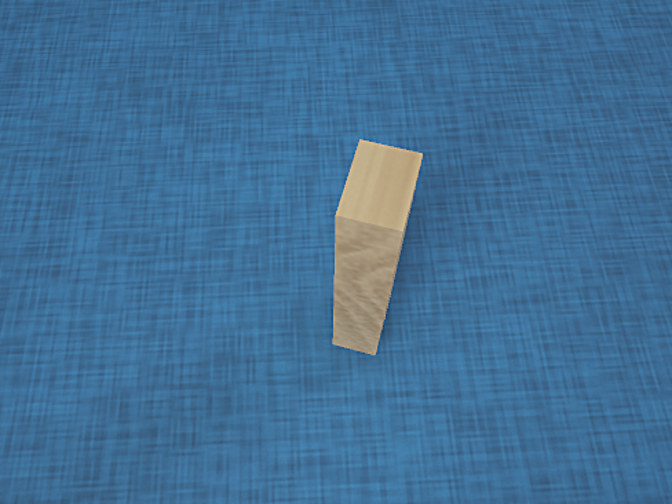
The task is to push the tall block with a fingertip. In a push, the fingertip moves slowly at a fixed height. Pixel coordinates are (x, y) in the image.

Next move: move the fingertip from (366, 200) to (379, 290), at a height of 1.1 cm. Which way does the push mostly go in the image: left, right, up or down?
down

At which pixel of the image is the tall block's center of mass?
(368, 267)

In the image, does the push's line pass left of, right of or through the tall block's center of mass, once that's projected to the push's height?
Right of it

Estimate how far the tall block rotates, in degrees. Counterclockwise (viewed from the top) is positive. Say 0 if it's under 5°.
-17
